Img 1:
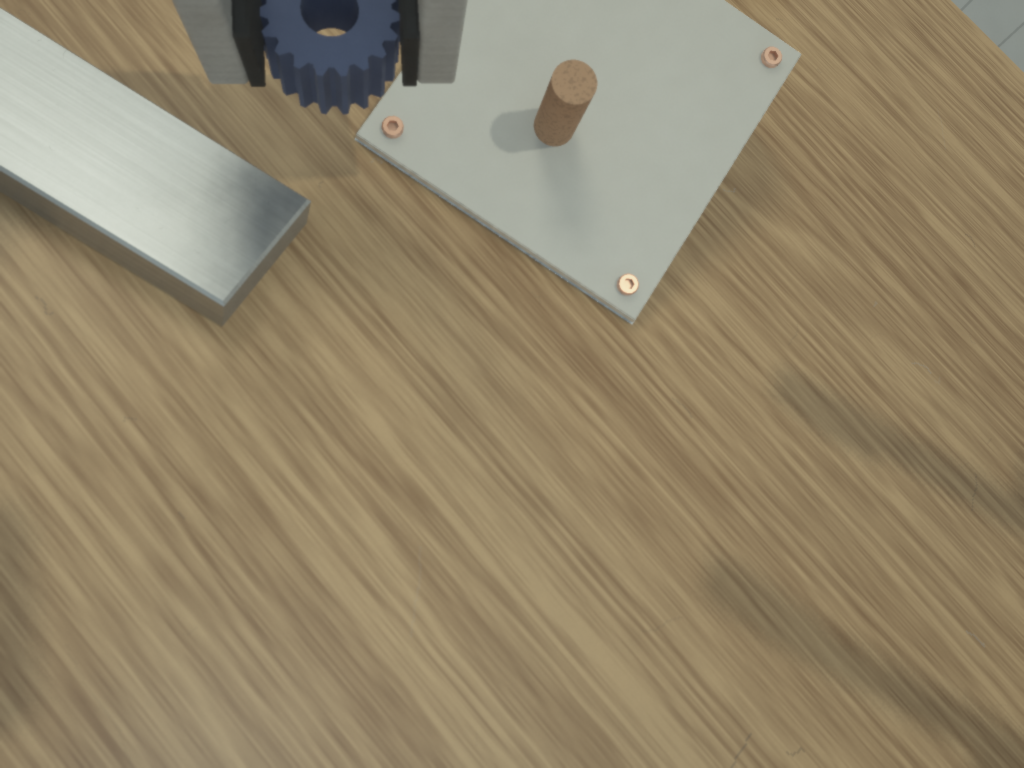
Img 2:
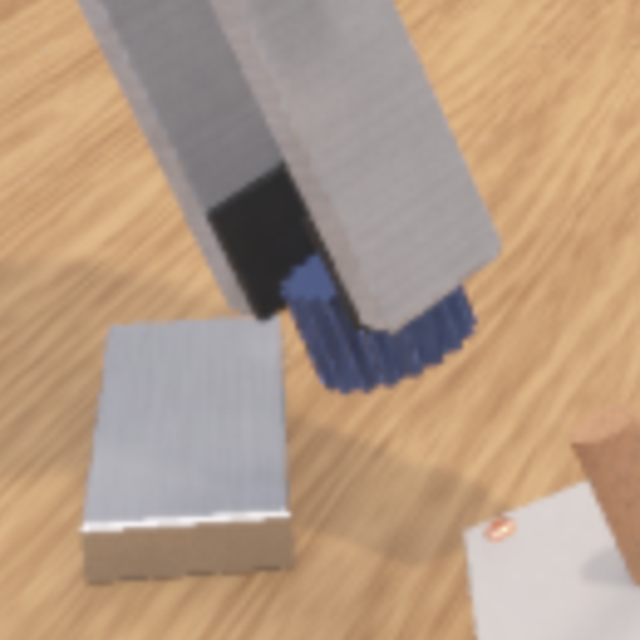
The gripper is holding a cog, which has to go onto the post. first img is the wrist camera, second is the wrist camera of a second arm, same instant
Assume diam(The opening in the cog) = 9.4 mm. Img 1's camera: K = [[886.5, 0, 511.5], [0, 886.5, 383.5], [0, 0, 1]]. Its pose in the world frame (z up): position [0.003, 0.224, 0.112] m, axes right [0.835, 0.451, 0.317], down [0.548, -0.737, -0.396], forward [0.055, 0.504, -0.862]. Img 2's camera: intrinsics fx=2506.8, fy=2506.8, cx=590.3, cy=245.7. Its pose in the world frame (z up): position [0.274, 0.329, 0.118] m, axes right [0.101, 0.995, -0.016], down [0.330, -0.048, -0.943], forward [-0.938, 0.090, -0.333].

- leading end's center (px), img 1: [332, 53]
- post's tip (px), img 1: [574, 81]
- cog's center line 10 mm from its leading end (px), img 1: [330, 23]
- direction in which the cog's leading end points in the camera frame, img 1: [-0.16, 0.13, 0.98]
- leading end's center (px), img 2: [398, 351]
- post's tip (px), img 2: [601, 423]
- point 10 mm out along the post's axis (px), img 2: [570, 355]
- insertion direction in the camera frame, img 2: [0.37, 0.86, 0.34]
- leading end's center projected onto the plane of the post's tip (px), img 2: [412, 380]
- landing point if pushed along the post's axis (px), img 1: [334, 65]
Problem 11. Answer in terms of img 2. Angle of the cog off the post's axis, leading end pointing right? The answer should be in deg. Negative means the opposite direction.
-2
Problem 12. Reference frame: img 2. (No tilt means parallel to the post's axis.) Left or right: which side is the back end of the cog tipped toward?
Right
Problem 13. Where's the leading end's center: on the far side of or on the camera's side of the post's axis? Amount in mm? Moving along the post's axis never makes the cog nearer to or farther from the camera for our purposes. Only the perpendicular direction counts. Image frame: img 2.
far side, 40.3 mm
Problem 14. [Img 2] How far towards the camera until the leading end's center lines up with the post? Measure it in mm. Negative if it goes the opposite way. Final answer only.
40.3
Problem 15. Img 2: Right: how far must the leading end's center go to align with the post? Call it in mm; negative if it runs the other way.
20.0
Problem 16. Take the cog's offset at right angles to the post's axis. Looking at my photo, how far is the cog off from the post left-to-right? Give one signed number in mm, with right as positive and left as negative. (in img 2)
-20.0 mm
